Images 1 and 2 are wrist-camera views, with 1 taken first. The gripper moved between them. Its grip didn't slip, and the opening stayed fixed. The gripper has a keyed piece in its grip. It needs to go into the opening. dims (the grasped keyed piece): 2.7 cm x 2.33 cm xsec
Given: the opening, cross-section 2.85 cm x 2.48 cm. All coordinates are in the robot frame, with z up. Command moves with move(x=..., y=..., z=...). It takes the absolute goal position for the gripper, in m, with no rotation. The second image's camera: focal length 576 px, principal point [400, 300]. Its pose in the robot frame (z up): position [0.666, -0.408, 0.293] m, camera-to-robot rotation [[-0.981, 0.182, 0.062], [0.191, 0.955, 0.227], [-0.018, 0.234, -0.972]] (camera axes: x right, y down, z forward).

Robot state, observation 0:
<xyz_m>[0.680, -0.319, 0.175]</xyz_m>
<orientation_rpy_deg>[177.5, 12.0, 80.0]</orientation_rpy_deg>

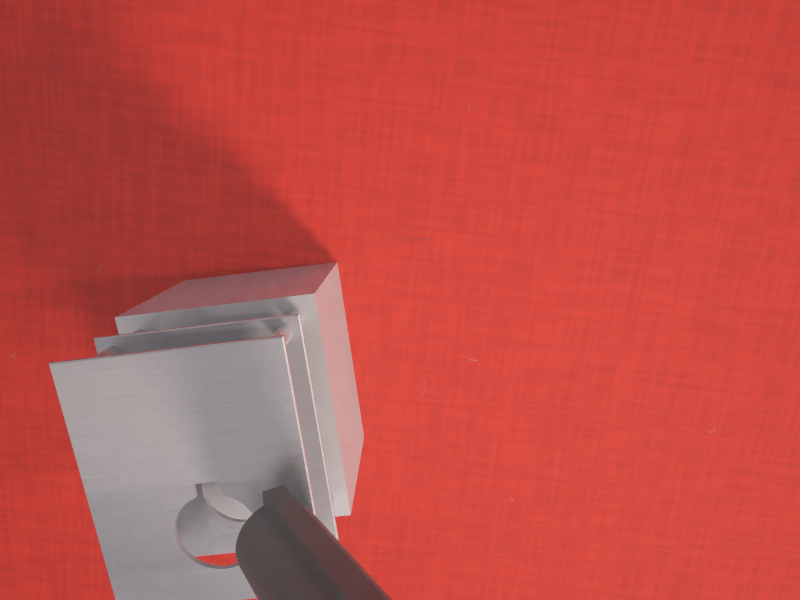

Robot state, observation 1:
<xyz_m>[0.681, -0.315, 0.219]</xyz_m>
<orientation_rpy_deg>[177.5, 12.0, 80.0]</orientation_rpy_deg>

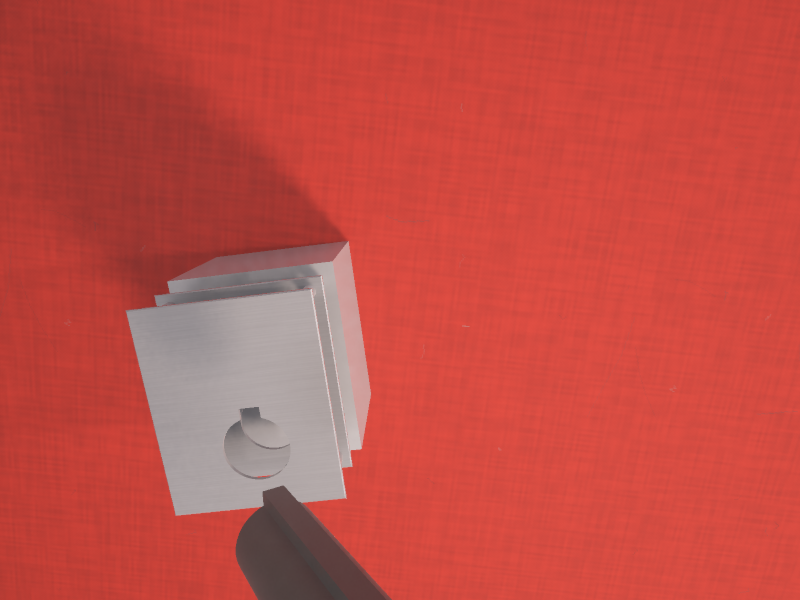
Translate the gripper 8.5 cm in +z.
move(x=0.681, y=-0.315, z=0.304)

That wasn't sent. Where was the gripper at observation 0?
[0.680, -0.319, 0.175]

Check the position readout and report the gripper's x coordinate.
0.681
